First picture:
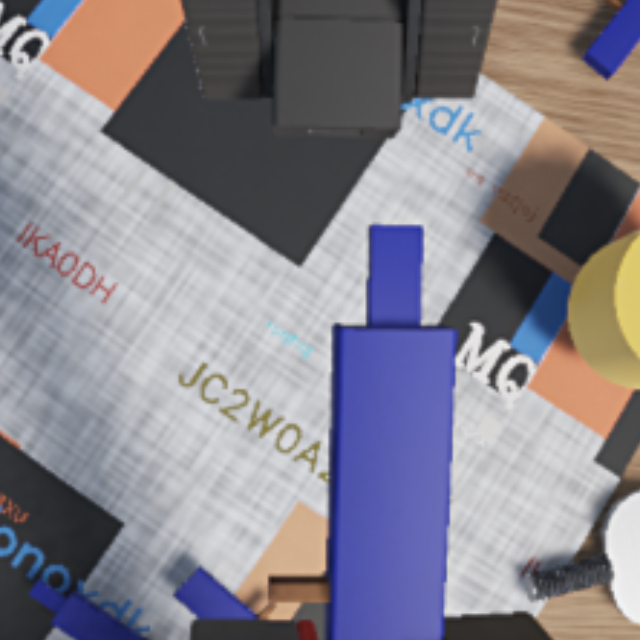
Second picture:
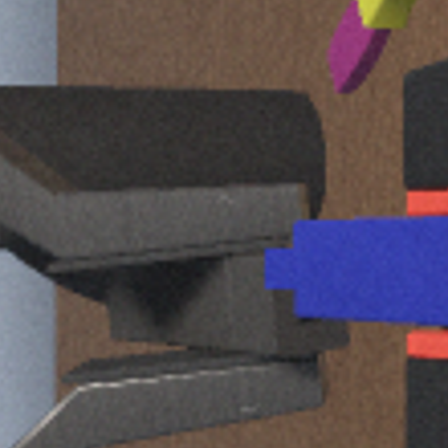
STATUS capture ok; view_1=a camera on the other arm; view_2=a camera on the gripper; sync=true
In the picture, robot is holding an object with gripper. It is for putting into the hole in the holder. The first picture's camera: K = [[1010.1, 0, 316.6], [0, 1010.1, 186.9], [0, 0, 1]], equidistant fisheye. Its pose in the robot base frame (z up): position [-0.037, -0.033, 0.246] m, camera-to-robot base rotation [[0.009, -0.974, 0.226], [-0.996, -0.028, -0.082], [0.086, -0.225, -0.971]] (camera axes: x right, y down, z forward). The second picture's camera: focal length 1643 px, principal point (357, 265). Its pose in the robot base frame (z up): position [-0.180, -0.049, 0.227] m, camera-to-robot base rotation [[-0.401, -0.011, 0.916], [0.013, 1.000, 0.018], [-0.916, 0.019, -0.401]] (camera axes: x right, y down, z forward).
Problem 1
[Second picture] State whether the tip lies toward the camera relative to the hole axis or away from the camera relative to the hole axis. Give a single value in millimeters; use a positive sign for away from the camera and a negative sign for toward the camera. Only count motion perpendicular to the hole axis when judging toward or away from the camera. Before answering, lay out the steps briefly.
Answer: The second picture: tip at (274, 267), hole at (310, 302)
The first picture: tip at (395, 224), hole at (335, 132)
Let g be the gap along the axis, d the offset away from the second picture's camera, and s the offset downward in the second picture
s ≈ -3.6 mm
In the second picture it looks -3.9 mm out along the axis: 0.53 g + 0.85 d + 0.02 s = -3.9
In the first picture it looks 7.3 mm out along the axis: 0.99 g + 0.11 d - 0.02 s = 7.3
Solving: g = 8.4 mm, d = -9.7 mm
Answer: -9.7
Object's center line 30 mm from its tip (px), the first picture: (384, 581)
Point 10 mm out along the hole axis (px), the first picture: (333, 243)
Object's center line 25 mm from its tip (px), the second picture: (415, 270)
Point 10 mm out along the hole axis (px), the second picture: (360, 304)
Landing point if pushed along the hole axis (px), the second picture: (234, 267)
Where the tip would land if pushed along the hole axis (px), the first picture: (397, 121)
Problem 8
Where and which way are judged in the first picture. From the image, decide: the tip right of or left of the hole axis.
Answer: Right
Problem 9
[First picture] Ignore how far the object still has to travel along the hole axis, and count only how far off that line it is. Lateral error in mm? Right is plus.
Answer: 5.3 mm
